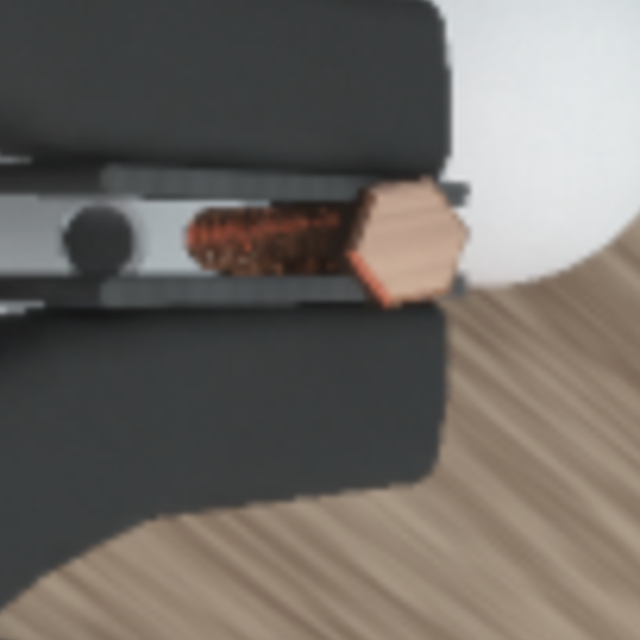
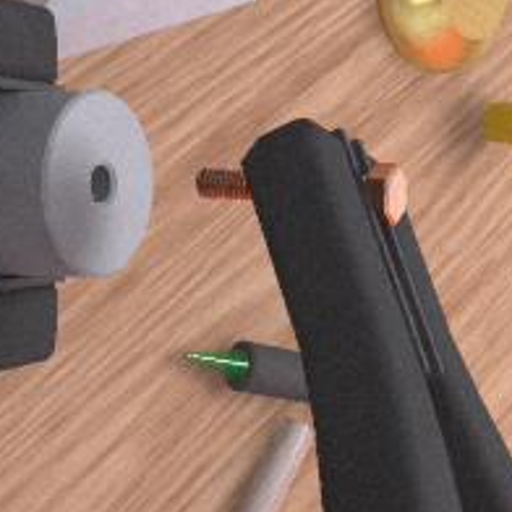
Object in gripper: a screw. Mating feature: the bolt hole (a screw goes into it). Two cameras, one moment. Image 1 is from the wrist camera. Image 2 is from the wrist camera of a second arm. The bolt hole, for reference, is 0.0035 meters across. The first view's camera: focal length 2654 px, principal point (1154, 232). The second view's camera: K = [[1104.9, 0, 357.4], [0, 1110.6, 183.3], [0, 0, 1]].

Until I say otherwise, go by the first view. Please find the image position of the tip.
(214, 239)
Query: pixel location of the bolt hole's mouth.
(103, 241)
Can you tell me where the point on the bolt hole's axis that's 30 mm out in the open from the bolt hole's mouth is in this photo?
(442, 246)
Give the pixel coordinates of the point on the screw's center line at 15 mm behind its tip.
(368, 241)
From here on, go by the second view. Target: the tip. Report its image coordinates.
(203, 181)
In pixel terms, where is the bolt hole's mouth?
(104, 183)
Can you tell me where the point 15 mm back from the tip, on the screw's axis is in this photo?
(356, 192)
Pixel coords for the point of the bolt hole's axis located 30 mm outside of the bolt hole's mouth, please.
(404, 183)
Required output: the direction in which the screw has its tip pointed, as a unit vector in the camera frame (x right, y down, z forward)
[-0.92, -0.06, 0.38]
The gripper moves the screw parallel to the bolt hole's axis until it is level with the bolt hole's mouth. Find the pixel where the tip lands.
(103, 181)
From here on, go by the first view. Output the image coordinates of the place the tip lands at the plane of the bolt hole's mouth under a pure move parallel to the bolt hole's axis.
(107, 237)
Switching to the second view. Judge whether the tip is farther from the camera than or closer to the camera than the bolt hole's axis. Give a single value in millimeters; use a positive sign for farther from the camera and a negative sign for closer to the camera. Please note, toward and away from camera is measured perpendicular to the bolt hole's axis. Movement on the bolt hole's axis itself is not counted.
0
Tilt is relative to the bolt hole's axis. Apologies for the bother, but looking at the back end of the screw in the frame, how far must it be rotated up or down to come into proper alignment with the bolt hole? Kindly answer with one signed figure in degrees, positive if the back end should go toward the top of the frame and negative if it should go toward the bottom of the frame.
+4°
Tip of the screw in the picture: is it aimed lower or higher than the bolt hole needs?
higher
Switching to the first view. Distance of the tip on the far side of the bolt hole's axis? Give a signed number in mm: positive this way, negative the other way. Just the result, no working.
0
